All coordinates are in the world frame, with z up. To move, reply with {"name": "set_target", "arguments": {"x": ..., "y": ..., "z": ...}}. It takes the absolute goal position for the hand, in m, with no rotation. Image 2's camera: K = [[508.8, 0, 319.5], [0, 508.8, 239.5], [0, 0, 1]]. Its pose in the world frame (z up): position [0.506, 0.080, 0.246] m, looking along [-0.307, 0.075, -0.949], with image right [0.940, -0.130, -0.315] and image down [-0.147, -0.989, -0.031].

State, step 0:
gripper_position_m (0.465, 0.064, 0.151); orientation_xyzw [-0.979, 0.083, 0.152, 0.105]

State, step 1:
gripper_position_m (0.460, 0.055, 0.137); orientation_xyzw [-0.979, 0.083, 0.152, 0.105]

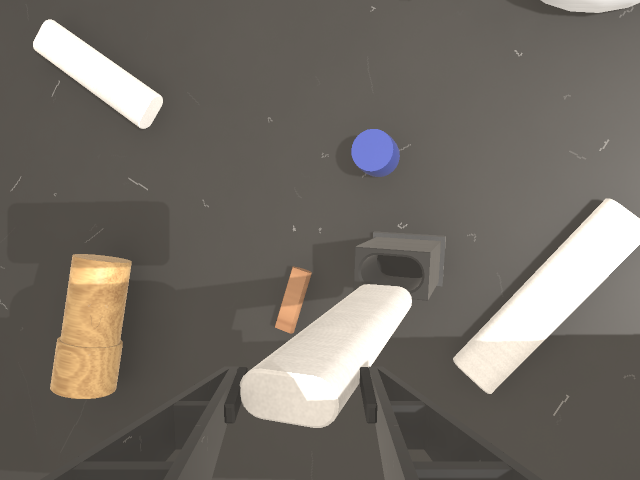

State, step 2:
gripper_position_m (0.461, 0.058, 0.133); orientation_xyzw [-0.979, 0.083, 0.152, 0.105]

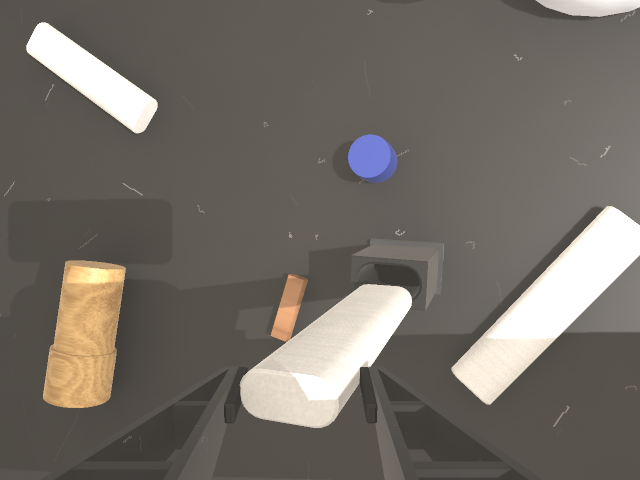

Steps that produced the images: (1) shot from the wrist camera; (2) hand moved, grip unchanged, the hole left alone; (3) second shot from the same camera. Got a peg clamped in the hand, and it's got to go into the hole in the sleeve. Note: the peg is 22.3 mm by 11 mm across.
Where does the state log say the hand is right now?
(0.461, 0.058, 0.133)

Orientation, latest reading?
[-0.979, 0.083, 0.152, 0.105]

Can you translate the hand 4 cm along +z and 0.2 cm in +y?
{"name": "set_target", "arguments": {"x": 0.461, "y": 0.060, "z": 0.173}}

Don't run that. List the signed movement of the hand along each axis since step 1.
(0.001, 0.003, -0.004)
